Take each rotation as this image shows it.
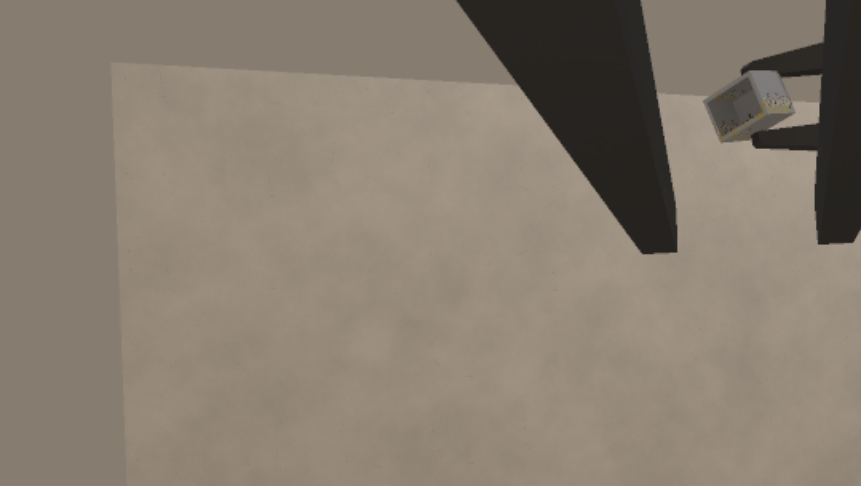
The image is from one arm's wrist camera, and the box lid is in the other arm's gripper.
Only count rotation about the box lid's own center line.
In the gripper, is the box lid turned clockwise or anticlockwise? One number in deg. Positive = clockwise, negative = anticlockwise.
-15.1
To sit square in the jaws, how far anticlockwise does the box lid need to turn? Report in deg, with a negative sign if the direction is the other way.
-15.1
